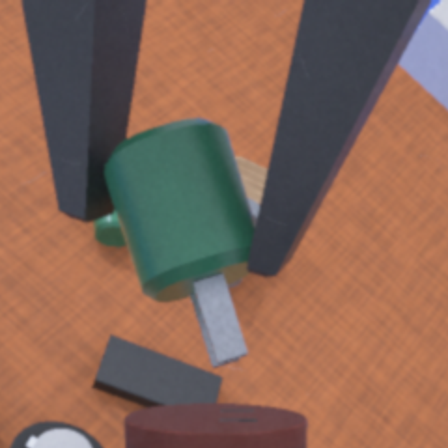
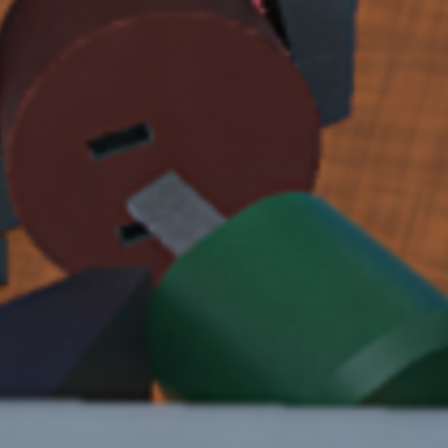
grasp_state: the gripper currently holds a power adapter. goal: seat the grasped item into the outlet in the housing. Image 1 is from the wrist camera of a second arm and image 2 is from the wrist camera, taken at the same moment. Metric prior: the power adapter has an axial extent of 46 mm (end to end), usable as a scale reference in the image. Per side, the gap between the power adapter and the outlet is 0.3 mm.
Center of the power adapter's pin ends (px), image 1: (229,362)
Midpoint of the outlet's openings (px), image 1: (237,415)
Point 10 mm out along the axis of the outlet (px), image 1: (238,368)
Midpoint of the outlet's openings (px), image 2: (135,185)
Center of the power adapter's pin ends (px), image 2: (166,228)
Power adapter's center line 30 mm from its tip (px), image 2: (313,366)
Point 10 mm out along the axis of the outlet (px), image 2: (148,225)
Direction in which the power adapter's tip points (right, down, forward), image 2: [-0.54, -0.45, 0.71]
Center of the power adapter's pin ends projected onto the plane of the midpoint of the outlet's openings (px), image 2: (150,183)
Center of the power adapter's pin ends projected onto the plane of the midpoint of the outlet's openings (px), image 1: (229,414)
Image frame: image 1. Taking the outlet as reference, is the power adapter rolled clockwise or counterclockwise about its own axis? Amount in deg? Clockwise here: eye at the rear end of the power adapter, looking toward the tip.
Counterclockwise, 7°
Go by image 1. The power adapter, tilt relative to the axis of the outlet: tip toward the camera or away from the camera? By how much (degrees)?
Toward, 7°
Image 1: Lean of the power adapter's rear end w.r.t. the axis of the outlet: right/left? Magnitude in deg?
Left, 18°
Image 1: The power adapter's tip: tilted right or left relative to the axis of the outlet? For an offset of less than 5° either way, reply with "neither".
Right
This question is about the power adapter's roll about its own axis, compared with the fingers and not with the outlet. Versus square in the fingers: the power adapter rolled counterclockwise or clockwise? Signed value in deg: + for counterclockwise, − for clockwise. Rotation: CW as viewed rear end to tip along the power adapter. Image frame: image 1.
18
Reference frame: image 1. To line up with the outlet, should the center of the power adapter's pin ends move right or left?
Right
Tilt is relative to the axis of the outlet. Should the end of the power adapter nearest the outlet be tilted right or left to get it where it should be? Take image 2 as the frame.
right
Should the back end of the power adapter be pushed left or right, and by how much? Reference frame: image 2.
Left, 18°
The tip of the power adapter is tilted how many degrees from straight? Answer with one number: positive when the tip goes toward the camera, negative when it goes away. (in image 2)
+8°
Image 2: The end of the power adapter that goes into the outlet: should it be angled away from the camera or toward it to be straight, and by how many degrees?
Away from the camera, 8°
